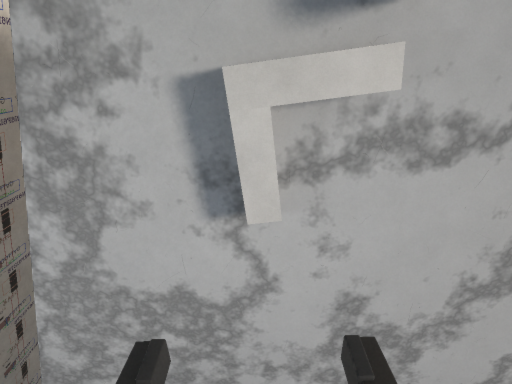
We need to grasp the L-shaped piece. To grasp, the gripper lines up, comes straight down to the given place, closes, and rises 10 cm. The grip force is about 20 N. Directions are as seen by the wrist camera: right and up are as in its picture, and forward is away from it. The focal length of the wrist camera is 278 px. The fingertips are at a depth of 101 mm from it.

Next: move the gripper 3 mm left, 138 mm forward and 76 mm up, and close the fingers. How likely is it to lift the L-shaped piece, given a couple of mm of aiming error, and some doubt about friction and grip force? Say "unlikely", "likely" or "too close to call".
likely

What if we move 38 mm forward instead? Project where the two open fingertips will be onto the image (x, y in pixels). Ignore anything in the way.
(192, 307) and (318, 304)

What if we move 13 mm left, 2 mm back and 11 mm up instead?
(130, 321) and (306, 318)

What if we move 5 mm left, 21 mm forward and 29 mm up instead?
(172, 256) and (316, 252)

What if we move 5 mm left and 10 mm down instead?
(154, 377) and (327, 374)
